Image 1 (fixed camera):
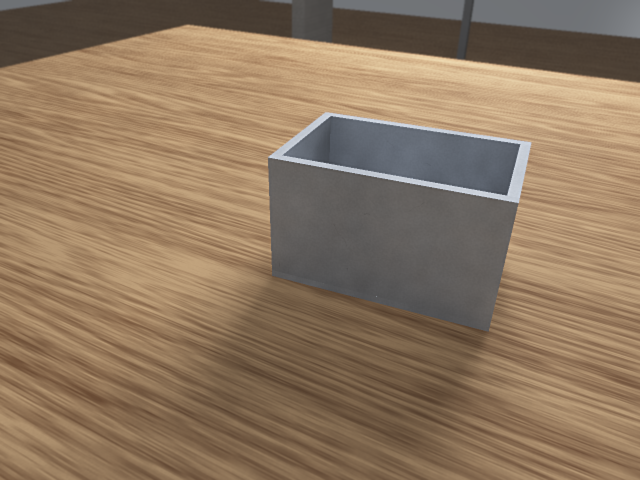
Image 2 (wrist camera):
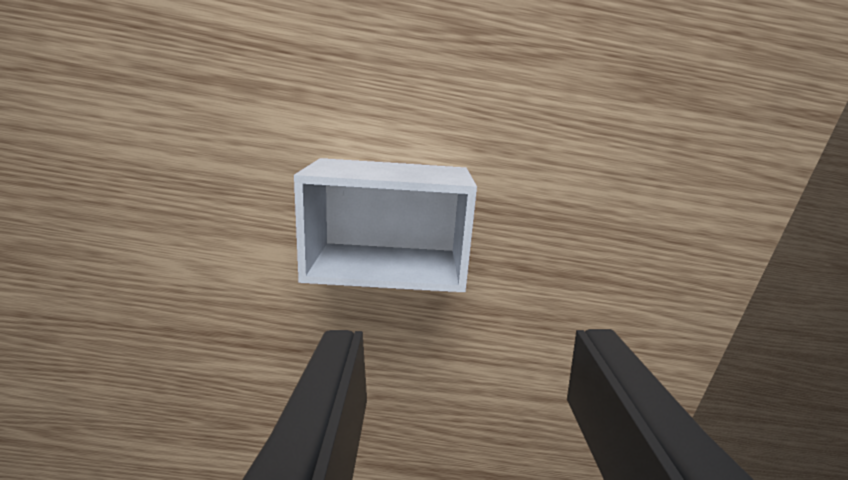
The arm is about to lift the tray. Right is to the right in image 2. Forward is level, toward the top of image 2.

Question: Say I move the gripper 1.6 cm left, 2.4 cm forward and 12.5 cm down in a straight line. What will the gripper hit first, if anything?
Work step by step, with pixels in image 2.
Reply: Path of the gripper's tip: (467, 365) to (412, 170)
Height above the table: 17.4 cm to 4.9 cm
After 12.4 cm, a finger hits the tray at (466, 185).
Answer: The tray
